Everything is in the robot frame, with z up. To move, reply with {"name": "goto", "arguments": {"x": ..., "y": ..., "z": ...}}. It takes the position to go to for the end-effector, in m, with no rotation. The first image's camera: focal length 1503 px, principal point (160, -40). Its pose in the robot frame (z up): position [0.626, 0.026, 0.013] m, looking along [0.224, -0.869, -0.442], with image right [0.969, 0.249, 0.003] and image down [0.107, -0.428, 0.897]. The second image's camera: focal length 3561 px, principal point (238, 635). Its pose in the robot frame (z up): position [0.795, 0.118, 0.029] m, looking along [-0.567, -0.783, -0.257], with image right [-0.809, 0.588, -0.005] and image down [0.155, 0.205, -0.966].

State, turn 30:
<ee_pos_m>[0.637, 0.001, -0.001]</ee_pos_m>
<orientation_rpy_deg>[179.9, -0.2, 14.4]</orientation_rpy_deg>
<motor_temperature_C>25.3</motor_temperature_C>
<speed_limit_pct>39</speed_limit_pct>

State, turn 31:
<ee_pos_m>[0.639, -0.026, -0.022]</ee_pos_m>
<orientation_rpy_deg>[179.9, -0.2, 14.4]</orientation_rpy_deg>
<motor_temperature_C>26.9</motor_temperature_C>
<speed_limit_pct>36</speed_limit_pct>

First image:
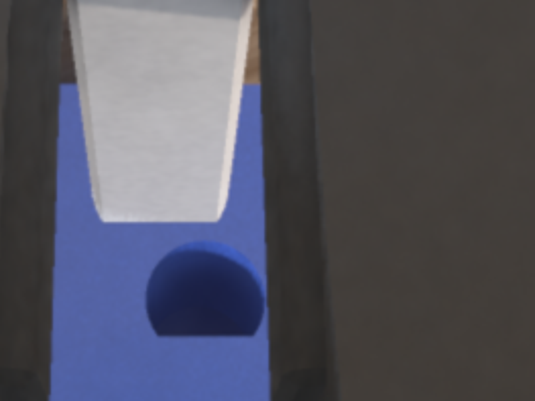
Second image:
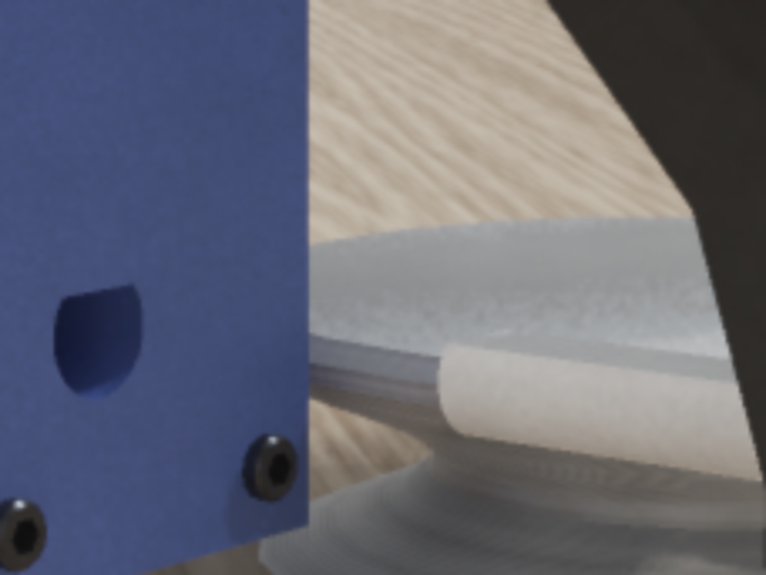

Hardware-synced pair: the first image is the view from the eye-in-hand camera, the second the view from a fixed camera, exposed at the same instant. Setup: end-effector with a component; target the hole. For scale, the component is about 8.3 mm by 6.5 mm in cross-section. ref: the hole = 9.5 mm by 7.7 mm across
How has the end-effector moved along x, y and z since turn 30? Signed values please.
[0.002, -0.027, -0.021]

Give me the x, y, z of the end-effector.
[0.639, -0.026, -0.022]

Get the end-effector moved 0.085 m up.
{"name": "goto", "arguments": {"x": 0.639, "y": -0.026, "z": 0.063}}
